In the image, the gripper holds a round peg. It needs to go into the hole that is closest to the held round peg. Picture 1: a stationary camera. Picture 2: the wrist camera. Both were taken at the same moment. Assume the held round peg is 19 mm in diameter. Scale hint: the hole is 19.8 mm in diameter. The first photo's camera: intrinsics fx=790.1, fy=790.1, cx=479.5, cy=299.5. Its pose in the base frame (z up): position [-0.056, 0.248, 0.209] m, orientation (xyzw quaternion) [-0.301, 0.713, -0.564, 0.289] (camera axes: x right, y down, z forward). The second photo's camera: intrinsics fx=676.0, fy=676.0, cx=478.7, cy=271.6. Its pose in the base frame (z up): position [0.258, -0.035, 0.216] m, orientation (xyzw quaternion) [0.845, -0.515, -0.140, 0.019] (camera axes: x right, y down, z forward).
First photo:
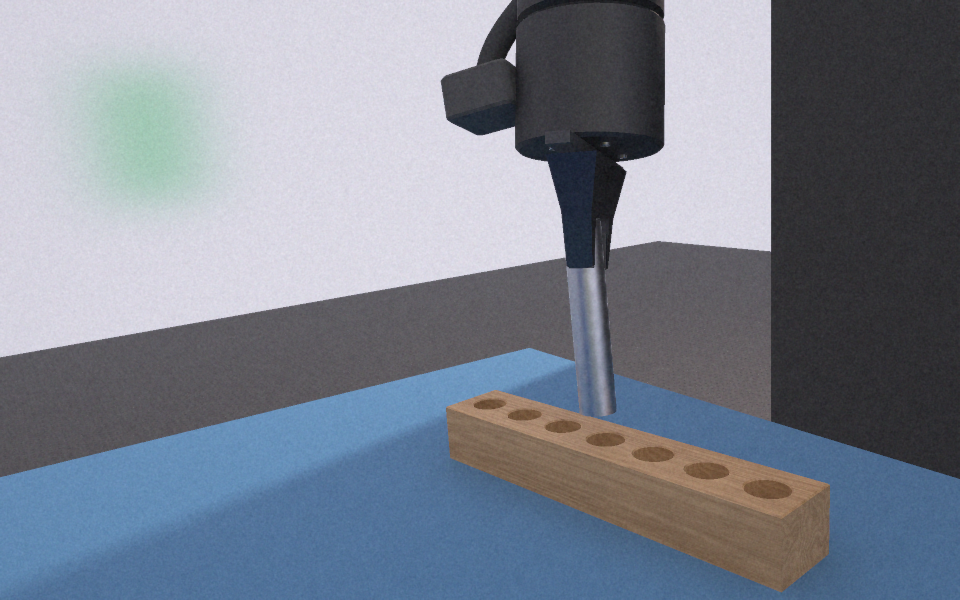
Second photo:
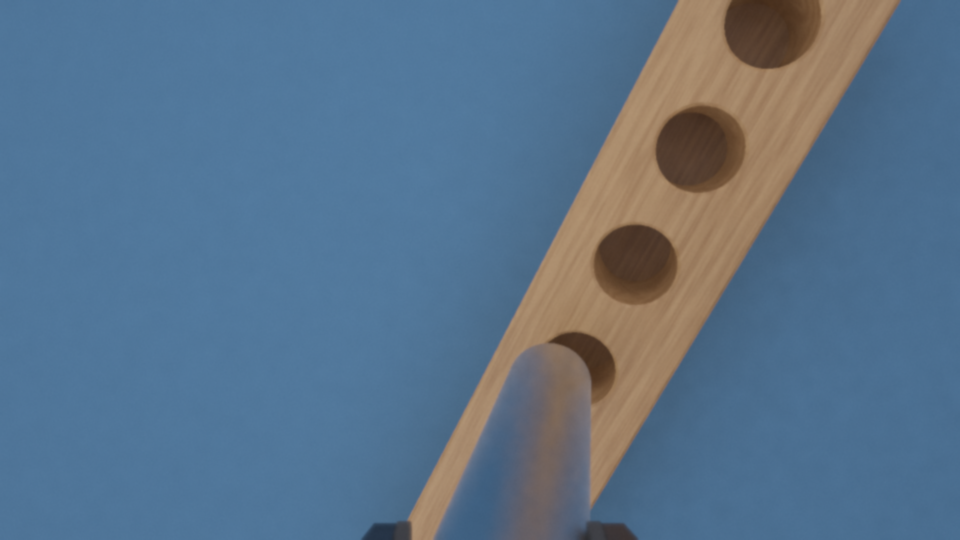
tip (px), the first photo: (598, 411)
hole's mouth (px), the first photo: (605, 438)
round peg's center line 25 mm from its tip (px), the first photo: (593, 363)
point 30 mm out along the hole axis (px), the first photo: (603, 383)
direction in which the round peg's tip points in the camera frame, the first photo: [0.10, 0.99, 0.13]
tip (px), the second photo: (549, 383)
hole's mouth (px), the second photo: (575, 370)
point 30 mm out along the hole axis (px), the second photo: (564, 416)
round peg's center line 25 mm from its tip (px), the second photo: (540, 420)
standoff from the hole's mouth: 17 mm
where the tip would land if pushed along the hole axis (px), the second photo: (556, 361)
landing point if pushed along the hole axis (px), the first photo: (599, 441)

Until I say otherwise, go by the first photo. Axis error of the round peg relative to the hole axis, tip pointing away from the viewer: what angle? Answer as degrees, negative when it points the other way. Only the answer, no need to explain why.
-4

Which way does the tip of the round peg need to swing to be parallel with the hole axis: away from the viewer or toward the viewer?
away

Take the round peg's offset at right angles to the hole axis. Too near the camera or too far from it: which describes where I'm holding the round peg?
Too near the camera.

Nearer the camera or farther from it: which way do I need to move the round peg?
Farther from it.

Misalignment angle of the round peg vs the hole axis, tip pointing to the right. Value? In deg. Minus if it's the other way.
2

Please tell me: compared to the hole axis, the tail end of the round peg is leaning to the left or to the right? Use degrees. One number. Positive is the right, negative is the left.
-2

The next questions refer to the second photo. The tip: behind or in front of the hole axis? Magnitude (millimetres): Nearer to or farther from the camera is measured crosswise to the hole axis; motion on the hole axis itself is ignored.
in front, 1 mm
